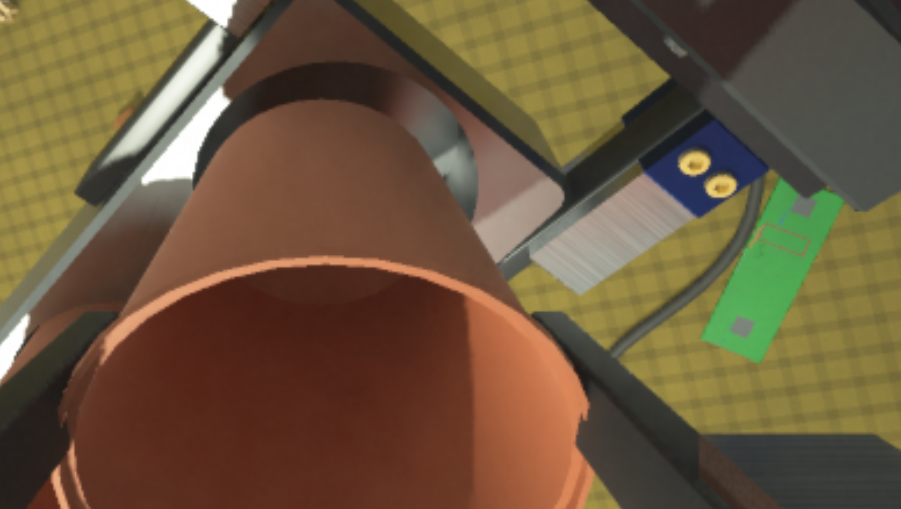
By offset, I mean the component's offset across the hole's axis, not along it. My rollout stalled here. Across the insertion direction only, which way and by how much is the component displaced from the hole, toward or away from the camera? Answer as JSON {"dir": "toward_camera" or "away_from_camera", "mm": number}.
{"dir": "away_from_camera", "mm": 2.3}
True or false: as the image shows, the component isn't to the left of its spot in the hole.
False
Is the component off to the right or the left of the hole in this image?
The left
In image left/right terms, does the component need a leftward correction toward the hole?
No
